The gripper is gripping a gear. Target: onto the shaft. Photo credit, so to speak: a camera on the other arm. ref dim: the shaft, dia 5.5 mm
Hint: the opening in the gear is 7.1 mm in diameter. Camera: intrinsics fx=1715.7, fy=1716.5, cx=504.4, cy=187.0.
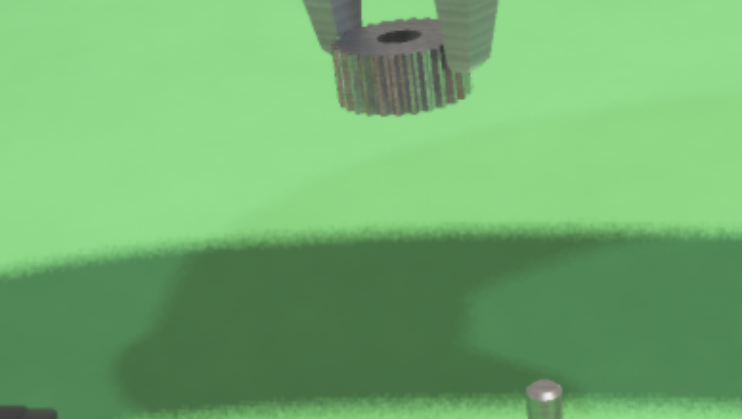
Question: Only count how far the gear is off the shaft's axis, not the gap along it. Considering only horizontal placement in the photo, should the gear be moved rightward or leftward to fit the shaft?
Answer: It should be moved rightward.
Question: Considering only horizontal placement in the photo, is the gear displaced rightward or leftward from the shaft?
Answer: It's displaced leftward.
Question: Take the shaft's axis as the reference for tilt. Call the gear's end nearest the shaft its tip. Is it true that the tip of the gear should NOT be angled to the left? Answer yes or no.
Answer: no
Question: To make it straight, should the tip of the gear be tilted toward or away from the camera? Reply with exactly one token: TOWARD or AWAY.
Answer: AWAY
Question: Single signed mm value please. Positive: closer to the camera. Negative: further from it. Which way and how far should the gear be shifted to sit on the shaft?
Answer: 28.7
